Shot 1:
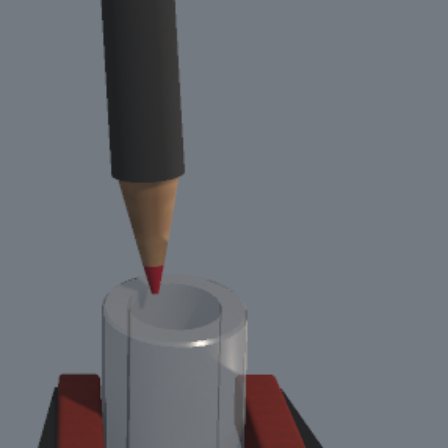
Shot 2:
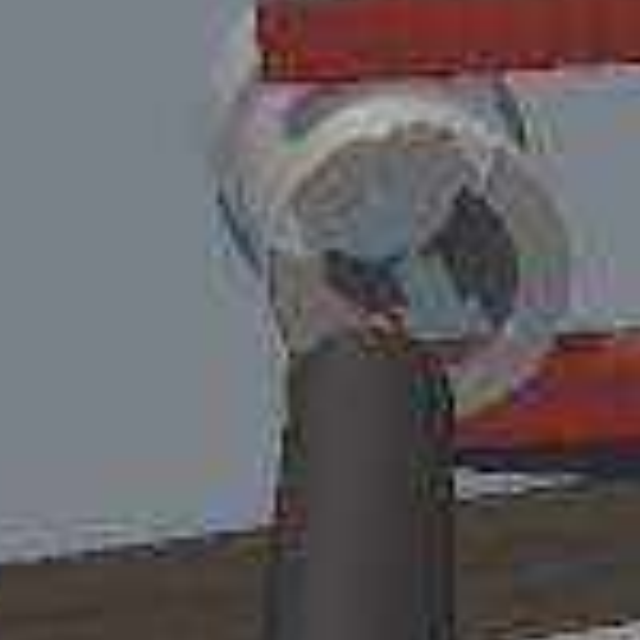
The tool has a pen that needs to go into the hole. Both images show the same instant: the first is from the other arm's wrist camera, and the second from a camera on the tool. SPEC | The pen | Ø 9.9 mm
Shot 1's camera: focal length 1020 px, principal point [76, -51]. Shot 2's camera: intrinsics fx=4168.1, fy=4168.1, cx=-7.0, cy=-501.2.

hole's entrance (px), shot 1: [174, 305]
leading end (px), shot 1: [155, 293]
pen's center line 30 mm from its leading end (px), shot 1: [142, 74]
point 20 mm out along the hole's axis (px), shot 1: [176, 162]
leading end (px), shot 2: [375, 316]
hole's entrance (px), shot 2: [420, 275]
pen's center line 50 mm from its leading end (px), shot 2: [358, 624]
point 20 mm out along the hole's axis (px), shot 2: [457, 356]
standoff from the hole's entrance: 0 mm
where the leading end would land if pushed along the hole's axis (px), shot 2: [374, 315]
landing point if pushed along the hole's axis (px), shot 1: [155, 294]
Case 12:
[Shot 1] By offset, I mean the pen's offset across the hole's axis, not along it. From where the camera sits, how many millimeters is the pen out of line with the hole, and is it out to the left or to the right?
3 mm, to the left
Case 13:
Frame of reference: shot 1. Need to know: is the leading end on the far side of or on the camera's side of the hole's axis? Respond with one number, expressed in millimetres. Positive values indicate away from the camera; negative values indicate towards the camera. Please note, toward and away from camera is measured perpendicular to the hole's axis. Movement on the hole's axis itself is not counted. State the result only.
+3
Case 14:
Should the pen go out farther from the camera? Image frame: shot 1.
No
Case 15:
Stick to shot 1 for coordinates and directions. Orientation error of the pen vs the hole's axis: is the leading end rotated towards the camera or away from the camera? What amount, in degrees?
towards, 6.4°
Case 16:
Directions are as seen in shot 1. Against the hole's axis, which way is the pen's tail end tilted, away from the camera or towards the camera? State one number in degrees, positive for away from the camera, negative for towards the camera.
+6.4
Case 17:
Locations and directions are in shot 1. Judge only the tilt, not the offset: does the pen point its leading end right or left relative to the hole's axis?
right
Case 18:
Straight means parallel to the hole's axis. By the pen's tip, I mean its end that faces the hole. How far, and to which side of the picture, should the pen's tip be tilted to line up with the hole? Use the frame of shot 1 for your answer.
4.1° to the left
